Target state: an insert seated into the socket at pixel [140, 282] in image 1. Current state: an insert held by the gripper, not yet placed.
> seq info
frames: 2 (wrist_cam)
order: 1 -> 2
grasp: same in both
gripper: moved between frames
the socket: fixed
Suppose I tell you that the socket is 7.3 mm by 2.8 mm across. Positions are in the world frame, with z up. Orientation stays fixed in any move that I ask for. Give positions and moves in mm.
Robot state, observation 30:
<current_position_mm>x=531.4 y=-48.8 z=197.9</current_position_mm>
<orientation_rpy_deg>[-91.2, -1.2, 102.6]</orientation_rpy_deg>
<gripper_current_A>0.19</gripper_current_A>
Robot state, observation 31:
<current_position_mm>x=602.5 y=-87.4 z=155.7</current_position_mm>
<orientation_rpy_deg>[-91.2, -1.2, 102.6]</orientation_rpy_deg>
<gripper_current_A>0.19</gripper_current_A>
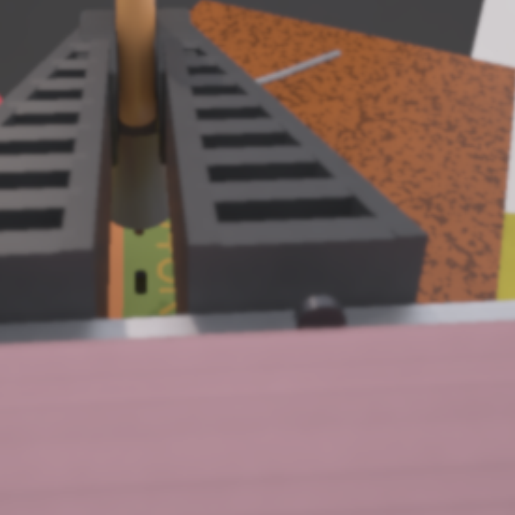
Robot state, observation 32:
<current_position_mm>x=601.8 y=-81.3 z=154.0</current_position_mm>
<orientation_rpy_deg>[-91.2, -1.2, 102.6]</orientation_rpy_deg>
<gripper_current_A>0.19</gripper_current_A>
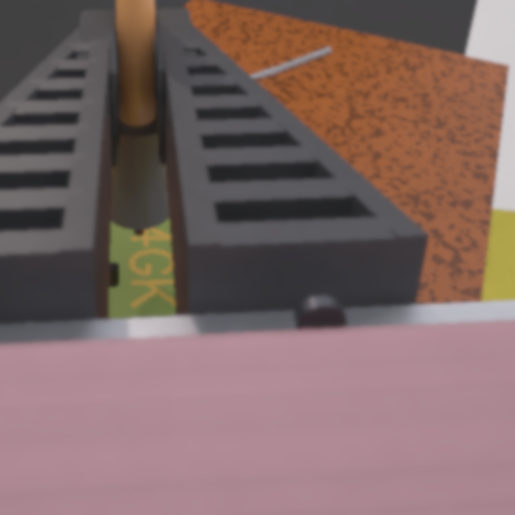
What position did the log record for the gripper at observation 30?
x=531.4 y=-48.8 z=197.9
